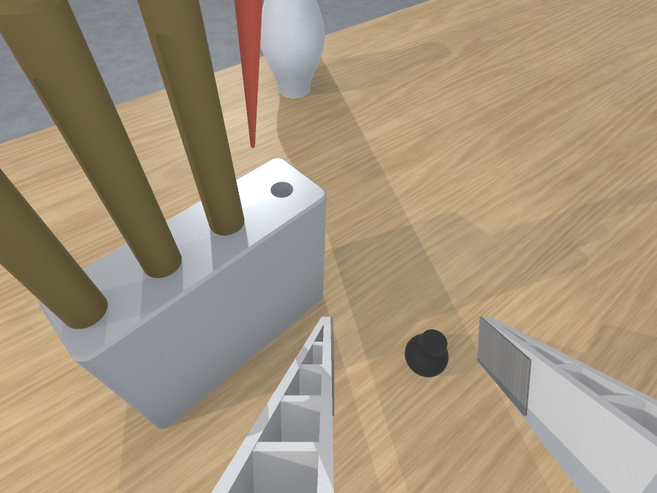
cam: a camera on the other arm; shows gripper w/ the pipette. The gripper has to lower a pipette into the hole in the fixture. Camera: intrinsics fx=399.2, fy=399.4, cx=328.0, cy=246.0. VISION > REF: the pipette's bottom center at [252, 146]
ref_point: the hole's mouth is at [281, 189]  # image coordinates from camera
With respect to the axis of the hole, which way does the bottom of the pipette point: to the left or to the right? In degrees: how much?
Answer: 5.3° left

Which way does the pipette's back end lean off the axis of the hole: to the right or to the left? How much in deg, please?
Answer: 5.3° right

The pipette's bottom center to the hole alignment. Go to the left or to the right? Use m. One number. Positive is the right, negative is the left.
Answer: 0.0083

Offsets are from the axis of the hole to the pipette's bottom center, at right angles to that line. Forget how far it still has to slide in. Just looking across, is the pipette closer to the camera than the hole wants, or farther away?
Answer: closer

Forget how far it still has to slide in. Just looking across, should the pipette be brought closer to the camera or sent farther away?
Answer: farther away

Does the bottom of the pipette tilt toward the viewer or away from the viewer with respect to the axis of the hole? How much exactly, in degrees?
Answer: 3.5° away

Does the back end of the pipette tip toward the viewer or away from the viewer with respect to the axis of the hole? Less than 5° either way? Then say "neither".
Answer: neither
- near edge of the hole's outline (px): [283, 197]
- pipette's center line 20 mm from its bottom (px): [251, 91]
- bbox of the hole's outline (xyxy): [270, 181, 293, 197]
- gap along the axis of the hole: 0.0260 m
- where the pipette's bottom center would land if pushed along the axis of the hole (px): [261, 202]
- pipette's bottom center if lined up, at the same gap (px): [276, 133]
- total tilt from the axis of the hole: 6.4°
